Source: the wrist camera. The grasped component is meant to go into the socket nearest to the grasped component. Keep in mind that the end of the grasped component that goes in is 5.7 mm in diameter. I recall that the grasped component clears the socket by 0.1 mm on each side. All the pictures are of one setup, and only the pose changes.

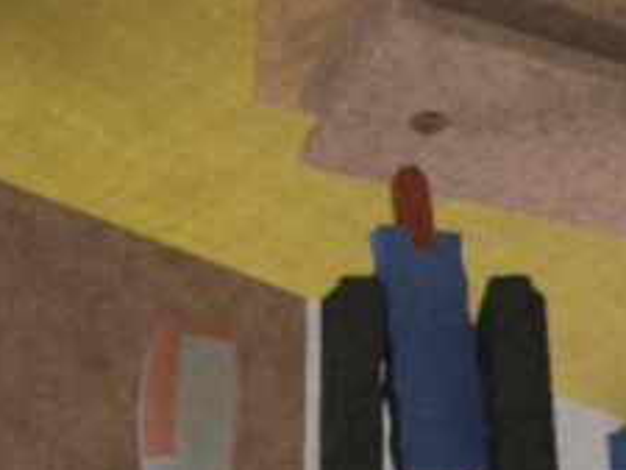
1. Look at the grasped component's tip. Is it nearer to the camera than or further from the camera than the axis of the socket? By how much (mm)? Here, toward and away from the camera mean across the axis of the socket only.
1.5 mm further

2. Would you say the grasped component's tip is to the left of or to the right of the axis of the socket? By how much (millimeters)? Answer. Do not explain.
3.6 mm left
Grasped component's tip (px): (408, 171)
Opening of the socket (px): (431, 124)
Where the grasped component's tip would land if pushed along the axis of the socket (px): (407, 131)

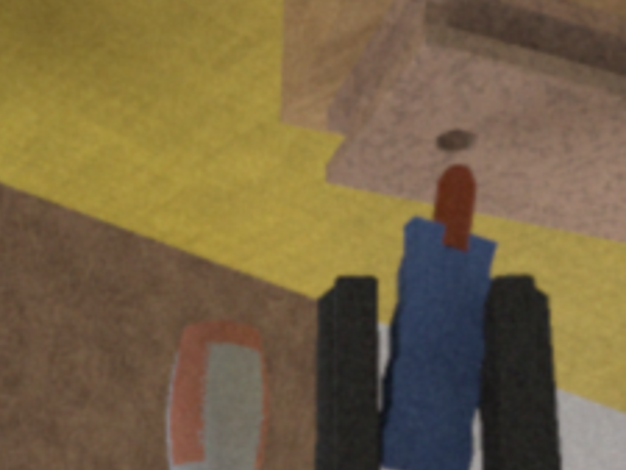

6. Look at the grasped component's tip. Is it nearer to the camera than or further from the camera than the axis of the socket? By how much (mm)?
1.7 mm nearer

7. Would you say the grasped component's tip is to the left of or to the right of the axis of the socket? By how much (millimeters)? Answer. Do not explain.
0.2 mm right
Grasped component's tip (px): (459, 170)
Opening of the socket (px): (456, 142)
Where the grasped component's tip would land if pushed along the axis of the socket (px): (457, 136)

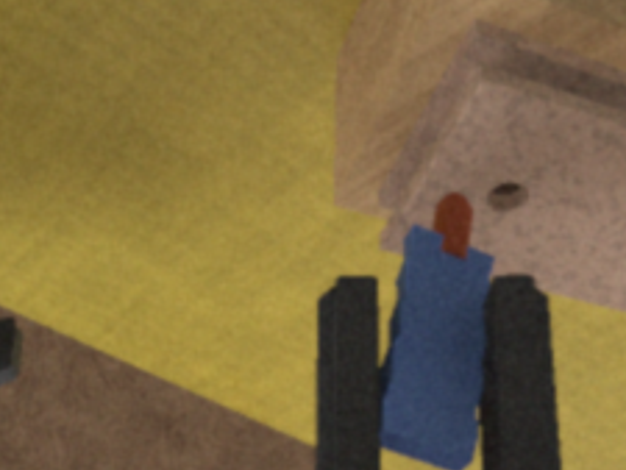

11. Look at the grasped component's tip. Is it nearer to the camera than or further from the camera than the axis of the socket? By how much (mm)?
3.9 mm nearer

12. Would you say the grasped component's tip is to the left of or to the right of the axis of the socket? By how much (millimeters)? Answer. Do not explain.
7.9 mm left
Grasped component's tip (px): (455, 201)
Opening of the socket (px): (507, 198)
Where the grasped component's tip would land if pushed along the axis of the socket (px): (454, 187)

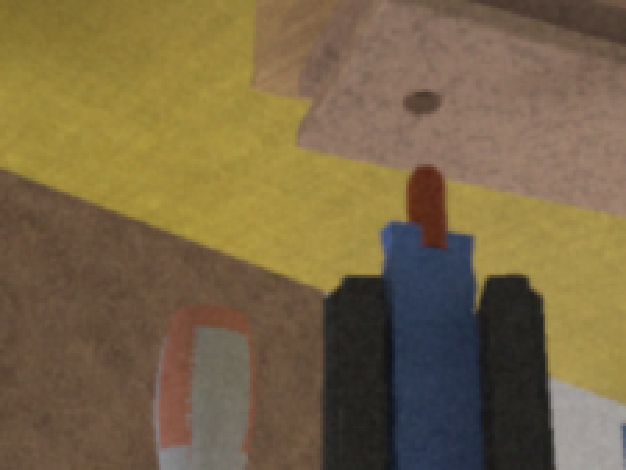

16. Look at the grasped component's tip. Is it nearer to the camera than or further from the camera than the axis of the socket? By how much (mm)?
0.0 mm

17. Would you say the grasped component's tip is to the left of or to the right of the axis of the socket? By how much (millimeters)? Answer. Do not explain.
0.0 mm
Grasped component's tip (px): (425, 171)
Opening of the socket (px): (423, 104)
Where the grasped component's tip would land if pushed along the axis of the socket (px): (423, 104)

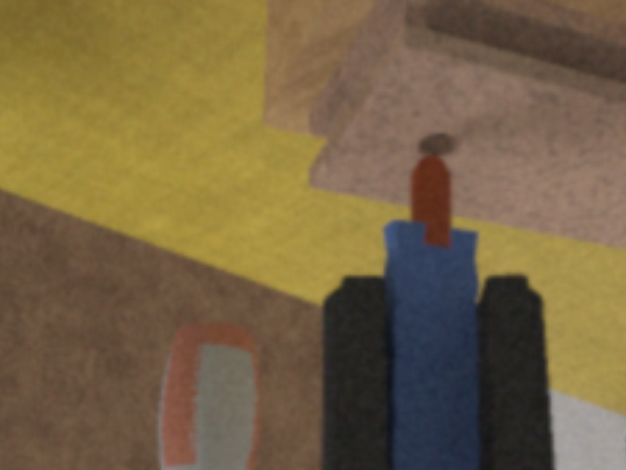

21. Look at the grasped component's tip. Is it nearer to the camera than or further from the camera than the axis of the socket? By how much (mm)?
2.9 mm nearer

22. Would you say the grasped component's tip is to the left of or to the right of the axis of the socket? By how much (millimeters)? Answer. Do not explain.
1.2 mm left
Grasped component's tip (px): (431, 161)
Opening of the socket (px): (439, 146)
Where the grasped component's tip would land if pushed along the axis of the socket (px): (430, 135)

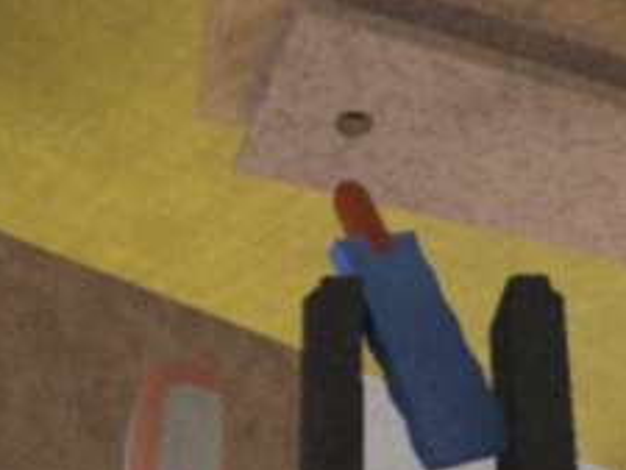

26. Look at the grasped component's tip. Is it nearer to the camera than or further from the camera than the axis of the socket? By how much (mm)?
0.2 mm further

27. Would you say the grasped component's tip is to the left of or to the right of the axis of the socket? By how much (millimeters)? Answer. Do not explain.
1.4 mm left
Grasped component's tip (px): (345, 188)
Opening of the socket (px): (354, 125)
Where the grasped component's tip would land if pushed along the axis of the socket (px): (345, 126)
